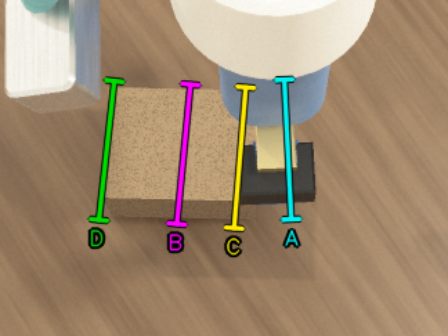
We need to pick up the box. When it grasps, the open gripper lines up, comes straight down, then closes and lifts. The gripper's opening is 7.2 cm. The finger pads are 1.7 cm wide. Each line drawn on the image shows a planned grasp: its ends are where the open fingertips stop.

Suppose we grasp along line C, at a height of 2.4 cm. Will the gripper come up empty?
No
